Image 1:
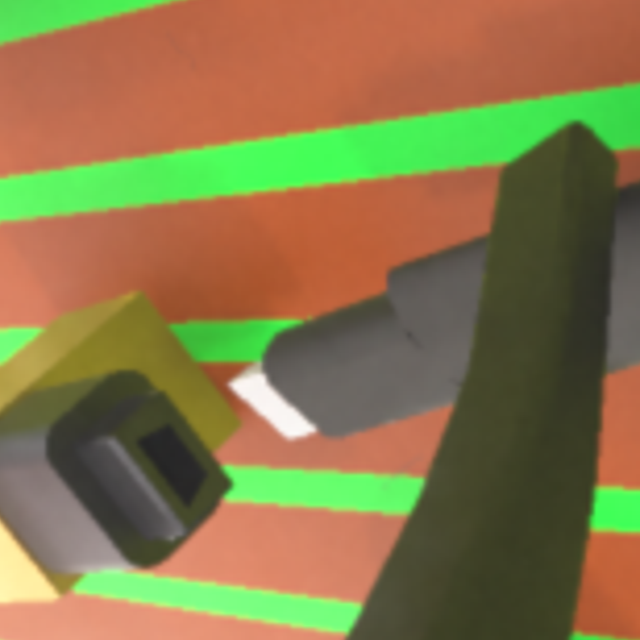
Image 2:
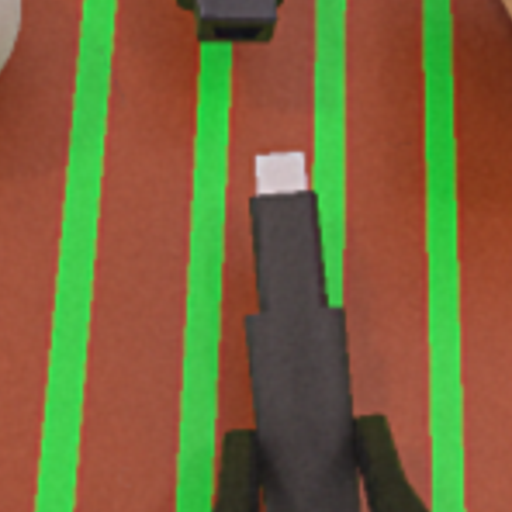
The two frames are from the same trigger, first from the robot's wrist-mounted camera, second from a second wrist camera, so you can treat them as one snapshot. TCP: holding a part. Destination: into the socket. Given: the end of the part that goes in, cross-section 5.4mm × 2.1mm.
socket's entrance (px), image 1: [175, 462]
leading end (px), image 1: [266, 398]
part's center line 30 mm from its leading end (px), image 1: [607, 285]
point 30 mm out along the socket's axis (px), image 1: [423, 423]
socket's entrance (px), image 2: [237, 32]
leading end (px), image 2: [279, 156]
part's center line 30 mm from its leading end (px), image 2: [304, 421]
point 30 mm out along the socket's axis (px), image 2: [264, 277]
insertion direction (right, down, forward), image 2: [-0.13, -0.95, 0.27]
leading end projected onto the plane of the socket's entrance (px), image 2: [264, 35]
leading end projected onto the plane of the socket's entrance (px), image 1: [151, 421]
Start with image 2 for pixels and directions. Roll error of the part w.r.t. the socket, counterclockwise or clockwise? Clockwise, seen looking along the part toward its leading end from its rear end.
counterclockwise
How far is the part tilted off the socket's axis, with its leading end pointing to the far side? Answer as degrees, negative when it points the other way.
-8
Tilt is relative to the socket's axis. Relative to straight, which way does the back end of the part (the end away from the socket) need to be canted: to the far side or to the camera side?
Camera side
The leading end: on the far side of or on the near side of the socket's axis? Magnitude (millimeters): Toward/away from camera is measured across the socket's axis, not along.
far side, 1 mm
